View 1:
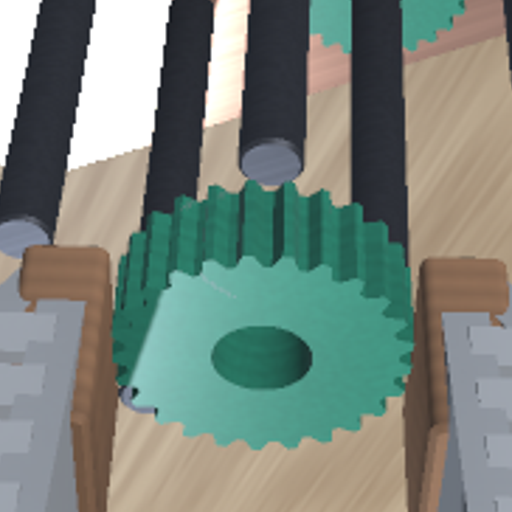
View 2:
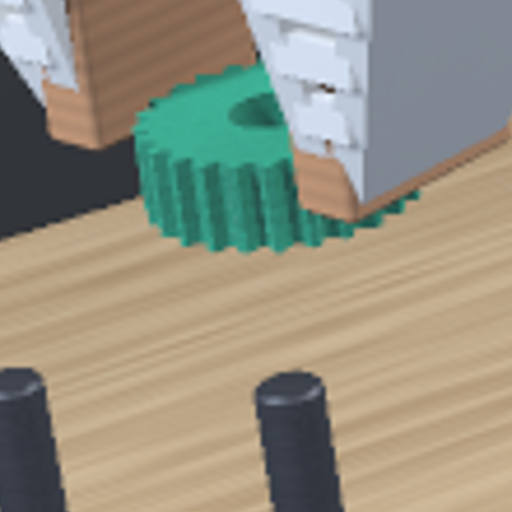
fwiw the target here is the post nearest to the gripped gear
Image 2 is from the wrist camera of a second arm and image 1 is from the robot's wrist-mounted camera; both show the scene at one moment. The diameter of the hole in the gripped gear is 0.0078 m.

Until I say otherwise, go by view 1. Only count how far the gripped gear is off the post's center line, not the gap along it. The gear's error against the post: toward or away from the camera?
Toward
